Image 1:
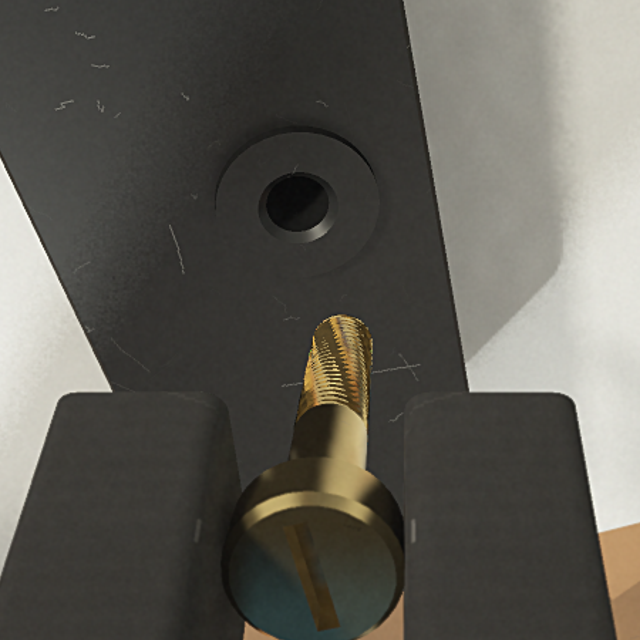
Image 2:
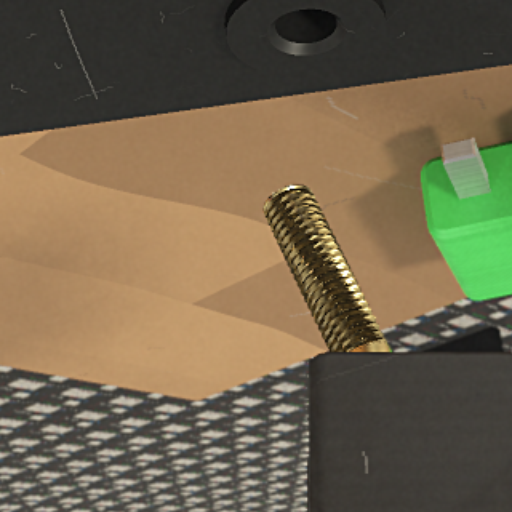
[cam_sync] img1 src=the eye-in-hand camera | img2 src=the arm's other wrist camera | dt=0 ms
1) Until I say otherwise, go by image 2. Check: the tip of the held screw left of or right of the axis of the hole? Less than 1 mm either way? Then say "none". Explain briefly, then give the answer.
Tip at (287,201), hole at (307,33)
Gap along the axis ≈ 19.2 mm
Pushed straight in, it lands at (269,45)
Its miss has a component of 38.9 px left
Scale that way ≈ 8.96 px/mm
Offset = 38.9 / 8.96 = 4.3 mm
Answer: left

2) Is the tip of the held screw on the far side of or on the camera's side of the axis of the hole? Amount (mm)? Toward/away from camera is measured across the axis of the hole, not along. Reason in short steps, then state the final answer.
Image 2: tip at (287,201), hole at (307,33)
Image 1: tip at (342,341), hole at (298,208)
Let g be the gap along the axis, d the offset away from image 2's camera, and s the offset to the right in image 2
s ≈ -4.3 mm
In image 2 it looks 17.0 mm out along the axis: 0.83 g + 0.55 d + 0.01 s = 17.0
In image 1 it looks 1.7 mm across the axis (right is positive): 1.0 d + 0.03 s = 1.7
Solving: g = 19.3 mm, d = 1.8 mm
Answer: 1.8 mm to the far side

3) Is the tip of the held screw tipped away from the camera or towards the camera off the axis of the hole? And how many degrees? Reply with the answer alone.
8° away

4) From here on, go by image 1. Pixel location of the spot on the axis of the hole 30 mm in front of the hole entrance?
(331,380)

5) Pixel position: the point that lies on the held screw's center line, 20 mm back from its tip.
(331,432)

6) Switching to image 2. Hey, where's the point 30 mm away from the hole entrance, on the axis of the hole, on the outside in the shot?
(338,282)

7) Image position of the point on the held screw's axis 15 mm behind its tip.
(341,312)

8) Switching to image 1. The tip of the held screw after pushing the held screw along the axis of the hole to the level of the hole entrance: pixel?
(320,240)

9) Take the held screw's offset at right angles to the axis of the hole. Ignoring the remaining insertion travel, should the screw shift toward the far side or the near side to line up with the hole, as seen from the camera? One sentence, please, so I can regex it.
It should shift toward the near side.

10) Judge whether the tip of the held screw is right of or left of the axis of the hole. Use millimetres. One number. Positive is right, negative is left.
1.7

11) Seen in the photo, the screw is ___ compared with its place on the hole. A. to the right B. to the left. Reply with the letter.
A

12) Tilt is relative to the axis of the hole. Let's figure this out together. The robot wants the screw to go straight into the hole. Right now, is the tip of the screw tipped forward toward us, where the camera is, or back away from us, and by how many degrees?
Back away from us, 17 degrees.

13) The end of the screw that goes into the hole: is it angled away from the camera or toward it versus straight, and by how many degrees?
Away from the camera, 17°
